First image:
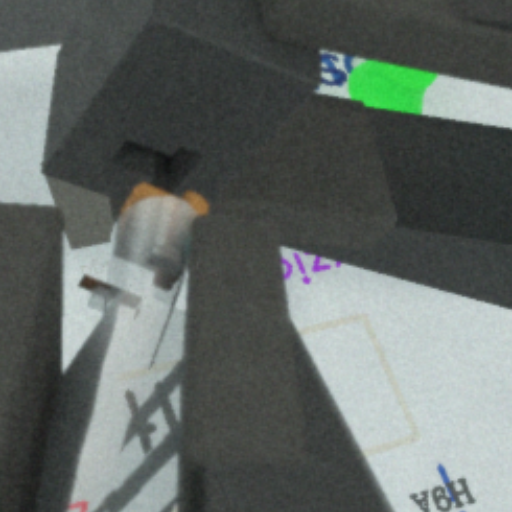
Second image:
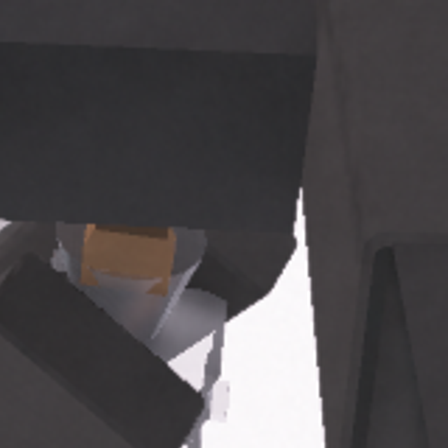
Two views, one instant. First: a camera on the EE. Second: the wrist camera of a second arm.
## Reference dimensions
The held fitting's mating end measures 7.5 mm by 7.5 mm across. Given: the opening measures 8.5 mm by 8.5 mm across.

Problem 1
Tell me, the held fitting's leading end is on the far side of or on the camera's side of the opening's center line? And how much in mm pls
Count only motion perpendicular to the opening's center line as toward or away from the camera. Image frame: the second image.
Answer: 0 mm

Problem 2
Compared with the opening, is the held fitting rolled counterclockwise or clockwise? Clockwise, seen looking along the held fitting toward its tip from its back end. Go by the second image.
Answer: Counterclockwise

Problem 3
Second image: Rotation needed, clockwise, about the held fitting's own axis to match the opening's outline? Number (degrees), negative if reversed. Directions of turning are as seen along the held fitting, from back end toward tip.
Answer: 4

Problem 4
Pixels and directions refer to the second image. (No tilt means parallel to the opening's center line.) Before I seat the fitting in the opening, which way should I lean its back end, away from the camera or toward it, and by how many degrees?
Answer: Toward the camera, by 9 degrees.

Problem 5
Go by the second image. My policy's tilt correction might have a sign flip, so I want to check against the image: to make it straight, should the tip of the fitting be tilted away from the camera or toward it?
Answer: The tip should be tilted away from the camera.

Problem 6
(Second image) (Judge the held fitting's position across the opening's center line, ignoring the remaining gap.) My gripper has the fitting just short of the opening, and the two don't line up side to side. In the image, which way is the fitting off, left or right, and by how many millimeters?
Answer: Left, 4 mm

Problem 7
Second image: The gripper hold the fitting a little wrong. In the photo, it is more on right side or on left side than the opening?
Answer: Left side

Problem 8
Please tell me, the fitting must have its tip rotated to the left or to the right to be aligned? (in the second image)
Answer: To the left.

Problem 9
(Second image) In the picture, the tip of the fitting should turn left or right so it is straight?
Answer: left

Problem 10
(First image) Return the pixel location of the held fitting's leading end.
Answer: (163, 201)

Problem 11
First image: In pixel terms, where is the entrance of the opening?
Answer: (153, 163)

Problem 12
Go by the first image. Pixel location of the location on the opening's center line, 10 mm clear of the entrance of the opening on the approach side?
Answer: (147, 237)

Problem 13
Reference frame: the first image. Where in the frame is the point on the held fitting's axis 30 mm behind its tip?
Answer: (105, 443)

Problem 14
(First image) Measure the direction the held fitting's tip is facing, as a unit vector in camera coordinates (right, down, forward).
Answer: [0.16, -0.76, 0.63]

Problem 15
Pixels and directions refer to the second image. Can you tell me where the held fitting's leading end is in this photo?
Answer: (135, 203)

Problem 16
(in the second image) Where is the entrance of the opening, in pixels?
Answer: (184, 142)

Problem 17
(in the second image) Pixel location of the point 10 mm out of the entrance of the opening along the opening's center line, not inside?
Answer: (179, 225)

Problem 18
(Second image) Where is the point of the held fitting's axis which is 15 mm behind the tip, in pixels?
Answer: (123, 290)

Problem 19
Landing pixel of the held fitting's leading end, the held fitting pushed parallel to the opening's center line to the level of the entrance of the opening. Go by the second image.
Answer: (136, 139)

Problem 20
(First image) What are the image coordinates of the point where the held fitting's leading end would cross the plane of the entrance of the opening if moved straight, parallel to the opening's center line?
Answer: (167, 144)
